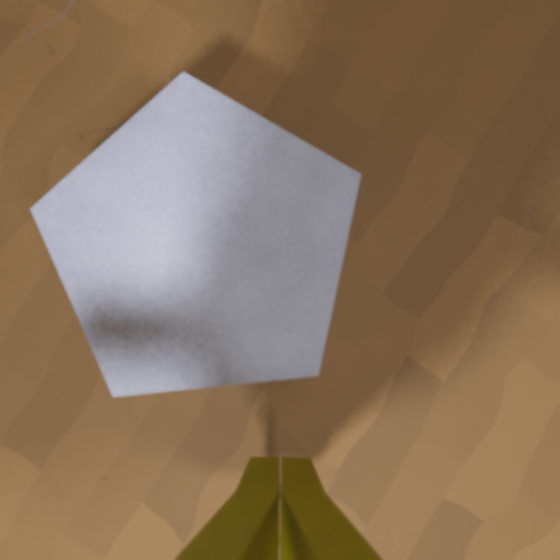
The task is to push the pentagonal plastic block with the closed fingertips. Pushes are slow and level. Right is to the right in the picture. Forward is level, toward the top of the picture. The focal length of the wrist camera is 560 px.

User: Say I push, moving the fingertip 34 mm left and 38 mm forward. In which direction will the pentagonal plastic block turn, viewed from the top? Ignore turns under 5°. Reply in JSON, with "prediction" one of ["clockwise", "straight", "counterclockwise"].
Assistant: {"prediction": "clockwise"}
